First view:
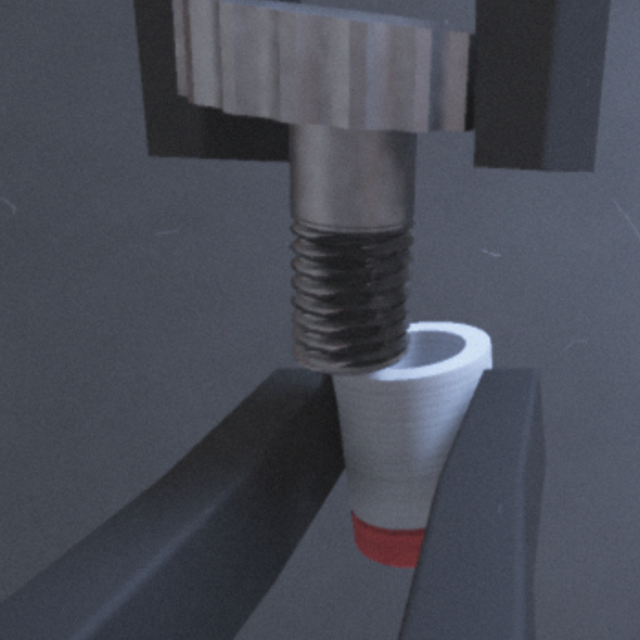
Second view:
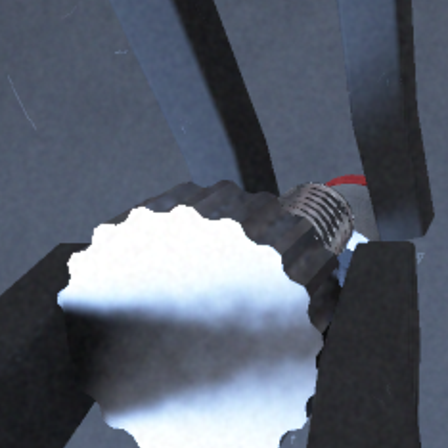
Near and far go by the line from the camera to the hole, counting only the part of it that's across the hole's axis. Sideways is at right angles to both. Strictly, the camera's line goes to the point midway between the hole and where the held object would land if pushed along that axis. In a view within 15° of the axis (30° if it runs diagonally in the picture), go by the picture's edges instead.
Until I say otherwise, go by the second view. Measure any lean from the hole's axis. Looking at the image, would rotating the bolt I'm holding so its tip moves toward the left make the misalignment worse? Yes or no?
No
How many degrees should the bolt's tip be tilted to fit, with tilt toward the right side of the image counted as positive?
-7°
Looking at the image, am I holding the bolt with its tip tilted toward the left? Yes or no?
No
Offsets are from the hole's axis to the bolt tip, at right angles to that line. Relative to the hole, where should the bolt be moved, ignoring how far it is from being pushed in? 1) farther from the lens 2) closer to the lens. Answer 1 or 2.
1
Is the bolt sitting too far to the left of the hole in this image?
Yes
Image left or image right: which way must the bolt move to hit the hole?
Image right
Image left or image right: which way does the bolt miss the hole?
Image left
